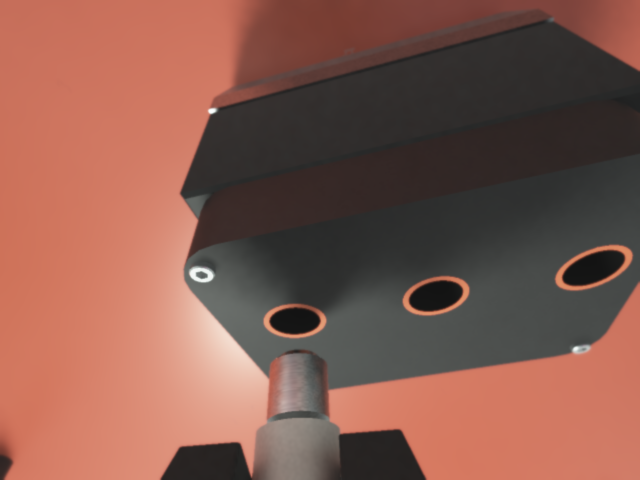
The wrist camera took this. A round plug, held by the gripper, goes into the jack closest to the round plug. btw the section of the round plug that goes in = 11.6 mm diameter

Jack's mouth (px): (295, 321)
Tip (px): (298, 358)
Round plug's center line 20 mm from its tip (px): (298, 471)
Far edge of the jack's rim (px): (295, 334)
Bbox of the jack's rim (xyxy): [269, 307, 320, 334]
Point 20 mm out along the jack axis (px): (293, 413)
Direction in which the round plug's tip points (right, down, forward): [-0.05, -0.71, 0.70]
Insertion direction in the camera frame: [-0.05, -0.71, 0.70]
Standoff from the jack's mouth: 9.9 mm
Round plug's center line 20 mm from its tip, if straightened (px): (298, 471)
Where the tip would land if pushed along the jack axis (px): (299, 317)

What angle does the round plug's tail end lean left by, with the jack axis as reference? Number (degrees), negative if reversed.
0.0

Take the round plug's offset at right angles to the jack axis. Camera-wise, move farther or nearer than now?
Farther

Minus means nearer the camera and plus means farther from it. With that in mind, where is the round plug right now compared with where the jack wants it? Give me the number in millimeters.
-1.6 mm
